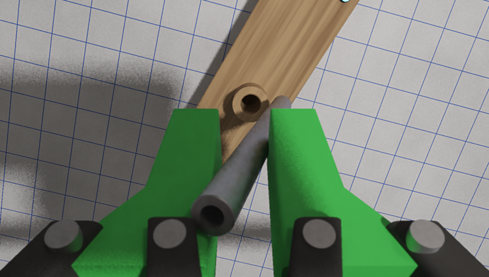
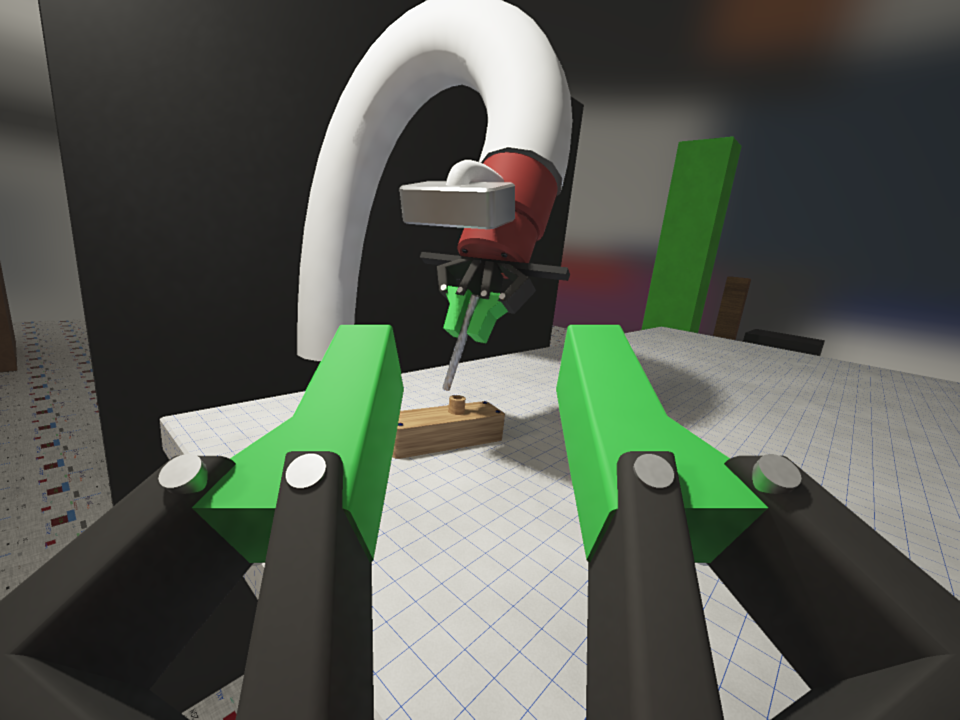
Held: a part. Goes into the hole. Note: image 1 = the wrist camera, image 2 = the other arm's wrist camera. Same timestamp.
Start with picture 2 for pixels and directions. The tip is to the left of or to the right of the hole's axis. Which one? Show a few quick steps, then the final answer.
Tip at (446, 388), hole at (457, 397)
Gap along the axis ≈ 4.9 mm
Pushed straight in, it lands at (445, 394)
Its miss has a component of 12.2 px to the left
Scale that way ≈ 1.25 px/mm
Offset = 12.2 / 1.25 = 9.8 mm
Answer: Left
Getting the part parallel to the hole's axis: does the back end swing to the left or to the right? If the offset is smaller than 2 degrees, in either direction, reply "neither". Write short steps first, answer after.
Tip at (446, 388)
50 mm back along its center line: (464, 331)
If it were straight, that would be at (450, 327)
The difference has a component of 13.8 px to the right
At about 1.3 px/mm, that's 13.8 / 1.3 = 10.6 mm
Its back end leans asin(10.6 / 50) = 12° that way, so its tip points to the left
Answer: Left
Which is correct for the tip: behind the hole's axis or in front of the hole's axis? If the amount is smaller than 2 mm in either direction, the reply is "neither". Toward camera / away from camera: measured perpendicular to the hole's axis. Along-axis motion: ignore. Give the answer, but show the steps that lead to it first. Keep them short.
Tip at (446, 388), hole at (457, 397)
Gap along the axis ≈ 4.9 mm
Pushed straight in, it lands at (445, 394)
Its miss has a component of 2.1 px away from the viewer
Scale that way ≈ 0.43 px/mm
Offset = 2.1 / 0.43 = 4.9 mm
Answer: Behind
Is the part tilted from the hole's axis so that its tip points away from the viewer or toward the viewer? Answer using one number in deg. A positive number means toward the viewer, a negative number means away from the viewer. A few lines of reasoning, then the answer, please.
If it were straight, the part would be seen about 71° from end-on
It's seen about 66° from end-on
Its back end leans 71 - 66 = 5° toward the viewer, so its tip points away from the viewer
Answer: -5
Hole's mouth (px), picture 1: (250, 104)
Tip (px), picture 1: (281, 104)
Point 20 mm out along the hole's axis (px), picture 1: (251, 115)
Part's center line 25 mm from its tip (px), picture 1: (270, 122)
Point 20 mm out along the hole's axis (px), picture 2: (459, 373)
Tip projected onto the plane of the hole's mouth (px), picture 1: (280, 102)
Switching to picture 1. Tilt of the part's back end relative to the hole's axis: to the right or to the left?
Left
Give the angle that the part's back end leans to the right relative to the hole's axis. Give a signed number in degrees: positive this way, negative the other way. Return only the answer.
-13
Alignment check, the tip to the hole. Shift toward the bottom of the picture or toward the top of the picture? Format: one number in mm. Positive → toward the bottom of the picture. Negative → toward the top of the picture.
+0.8
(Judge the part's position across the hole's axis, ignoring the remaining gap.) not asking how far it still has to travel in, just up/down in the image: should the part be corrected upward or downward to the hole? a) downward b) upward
a
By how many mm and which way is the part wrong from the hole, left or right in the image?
10.9 mm right
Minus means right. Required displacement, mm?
10.9 mm
